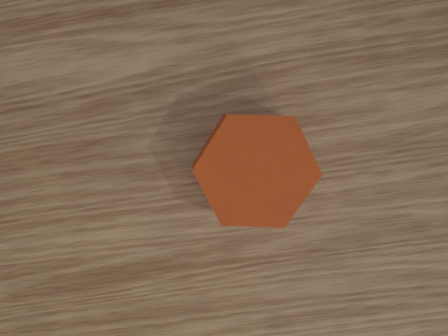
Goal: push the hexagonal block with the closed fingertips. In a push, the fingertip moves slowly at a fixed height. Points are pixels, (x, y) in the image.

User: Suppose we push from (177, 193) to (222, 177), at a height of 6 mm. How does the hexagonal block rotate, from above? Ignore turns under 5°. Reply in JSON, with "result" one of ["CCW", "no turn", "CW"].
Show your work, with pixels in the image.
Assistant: In the image, it goes mostly right.
The center of mass is at (253, 169).
The push's line passes through the center of mass.
Pushing right, through the center of mass, slides it with almost no turn.
Answer: {"result": "no turn"}
